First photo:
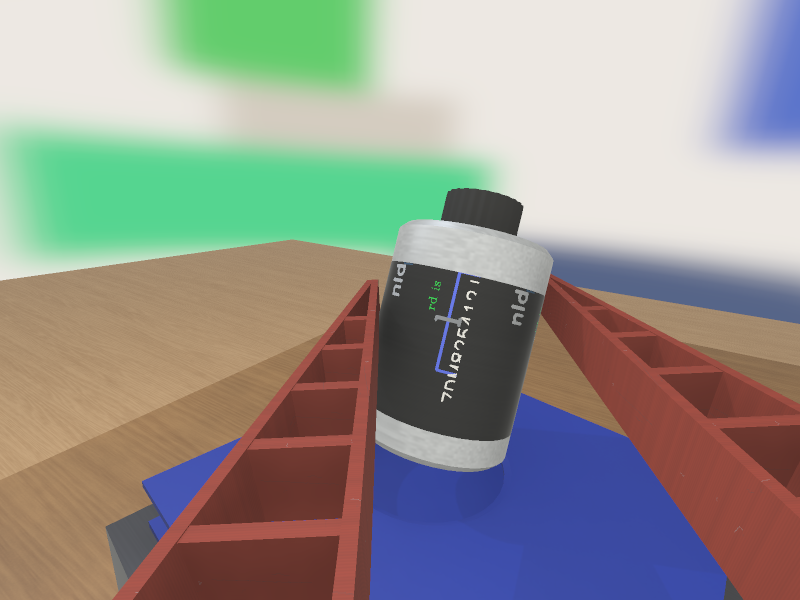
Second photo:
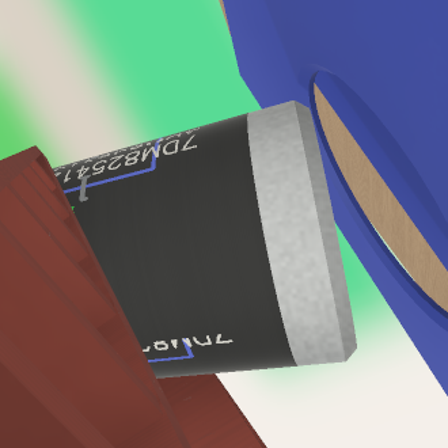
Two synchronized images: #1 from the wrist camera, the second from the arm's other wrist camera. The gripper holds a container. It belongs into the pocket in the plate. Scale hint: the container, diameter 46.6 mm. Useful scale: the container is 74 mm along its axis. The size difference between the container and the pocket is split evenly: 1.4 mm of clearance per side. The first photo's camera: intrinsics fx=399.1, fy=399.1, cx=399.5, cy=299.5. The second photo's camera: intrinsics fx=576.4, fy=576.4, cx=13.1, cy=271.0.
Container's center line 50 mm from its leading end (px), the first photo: [465, 279]
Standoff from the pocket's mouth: 8.4 mm
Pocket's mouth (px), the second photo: [376, 200]

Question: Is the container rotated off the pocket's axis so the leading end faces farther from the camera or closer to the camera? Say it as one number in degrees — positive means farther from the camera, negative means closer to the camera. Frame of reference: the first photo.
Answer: -17
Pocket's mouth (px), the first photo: [425, 455]
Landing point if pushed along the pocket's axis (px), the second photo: [381, 204]

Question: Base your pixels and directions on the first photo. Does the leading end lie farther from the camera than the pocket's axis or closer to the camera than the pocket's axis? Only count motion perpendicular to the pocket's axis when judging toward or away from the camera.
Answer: Closer

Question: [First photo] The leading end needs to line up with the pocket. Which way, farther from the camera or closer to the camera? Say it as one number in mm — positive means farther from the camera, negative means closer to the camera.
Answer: 1.7
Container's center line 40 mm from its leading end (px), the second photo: [116, 267]
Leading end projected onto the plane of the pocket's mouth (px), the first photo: [425, 459]
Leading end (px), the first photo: [427, 436]
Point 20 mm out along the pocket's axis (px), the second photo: [265, 253]
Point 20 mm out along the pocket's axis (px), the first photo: [430, 400]
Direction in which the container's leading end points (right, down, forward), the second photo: [0.87, -0.17, -0.47]
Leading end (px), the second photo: [332, 227]

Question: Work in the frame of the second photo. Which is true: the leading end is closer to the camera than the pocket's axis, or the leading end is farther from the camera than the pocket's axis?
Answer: Closer

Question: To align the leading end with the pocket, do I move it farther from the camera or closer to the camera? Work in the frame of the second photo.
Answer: Farther
